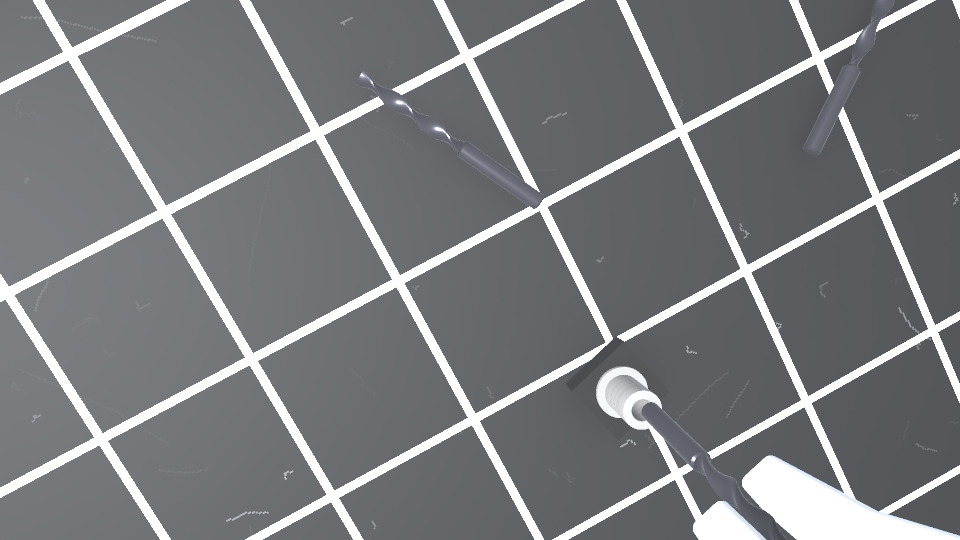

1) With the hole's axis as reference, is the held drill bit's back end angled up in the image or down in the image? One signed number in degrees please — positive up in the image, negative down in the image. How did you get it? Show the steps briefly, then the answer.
Leading end at (649, 410)
30 mm back along its center line: (716, 477)
If it were straight, that would be at (706, 458)
The difference has a component of 20.1 px down in the image
At about 5.03 px/mm, that's 20.1 / 5.03 = 4.0 mm
Its back end leans asin(4.0 / 30) = 8° that way, so its leading end points up in the image
Answer: -8

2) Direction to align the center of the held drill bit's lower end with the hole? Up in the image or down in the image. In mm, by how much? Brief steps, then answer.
Leading end at (649, 410), hole at (642, 410)
Gap along the axis ≈ 0.4 mm
Pushed straight in, it lands at (648, 409)
Its miss has a component of 0.5 px up in the image
Scale that way ≈ 4.12 px/mm
Offset = 0.5 / 4.12 = 0.1 mm
Answer: down, 0.1 mm

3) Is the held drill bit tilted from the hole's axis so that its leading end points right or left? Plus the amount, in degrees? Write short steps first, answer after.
Leading end at (649, 410)
30 mm back along its center line: (716, 477)
If it were straight, that would be at (706, 458)
The difference has a component of 12.4 px right
At about 4.99 px/mm, that's 12.4 / 4.99 = 2.5 mm
Its back end leans asin(2.5 / 30) = 5° that way, so its leading end points left
Answer: left, 5°
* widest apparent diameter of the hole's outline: 23 px
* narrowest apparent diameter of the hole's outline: 21 px
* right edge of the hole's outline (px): (653, 409)
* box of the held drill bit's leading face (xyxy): [642, 403, 656, 417]
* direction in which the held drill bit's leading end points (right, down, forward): [-0.19, -0.23, 0.95]
